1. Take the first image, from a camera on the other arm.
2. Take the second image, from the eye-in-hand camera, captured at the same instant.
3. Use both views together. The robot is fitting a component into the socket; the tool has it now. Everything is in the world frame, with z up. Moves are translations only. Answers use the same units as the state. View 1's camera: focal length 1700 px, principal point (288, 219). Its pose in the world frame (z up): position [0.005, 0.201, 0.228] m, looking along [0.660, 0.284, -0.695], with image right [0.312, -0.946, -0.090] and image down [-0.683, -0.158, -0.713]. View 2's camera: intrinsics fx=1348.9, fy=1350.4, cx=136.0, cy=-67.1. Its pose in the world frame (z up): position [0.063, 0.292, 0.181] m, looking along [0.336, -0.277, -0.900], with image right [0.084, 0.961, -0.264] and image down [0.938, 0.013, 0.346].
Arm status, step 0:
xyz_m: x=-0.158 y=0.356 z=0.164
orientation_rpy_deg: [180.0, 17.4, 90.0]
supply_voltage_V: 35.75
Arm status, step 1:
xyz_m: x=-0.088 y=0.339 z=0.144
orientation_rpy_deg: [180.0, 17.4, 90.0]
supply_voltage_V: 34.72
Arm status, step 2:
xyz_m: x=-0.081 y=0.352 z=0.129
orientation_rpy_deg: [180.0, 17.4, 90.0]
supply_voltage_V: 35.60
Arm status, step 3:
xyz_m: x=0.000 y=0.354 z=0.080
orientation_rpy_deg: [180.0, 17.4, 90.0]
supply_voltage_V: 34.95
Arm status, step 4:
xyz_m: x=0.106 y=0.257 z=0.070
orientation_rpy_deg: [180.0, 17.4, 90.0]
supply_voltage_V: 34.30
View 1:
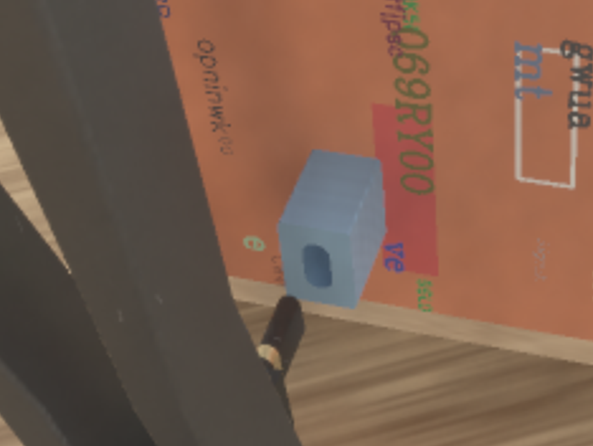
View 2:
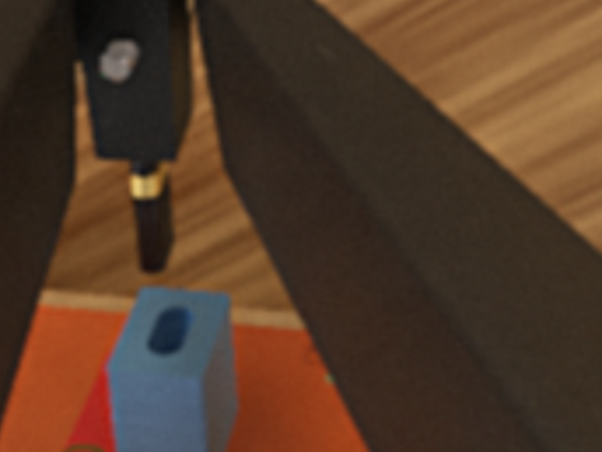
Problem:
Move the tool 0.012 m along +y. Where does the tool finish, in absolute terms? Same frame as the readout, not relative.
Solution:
x=0.106 y=0.269 z=0.070
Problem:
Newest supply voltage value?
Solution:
34.30 V
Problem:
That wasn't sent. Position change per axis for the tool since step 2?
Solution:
x=0.187 y=-0.095 z=-0.059
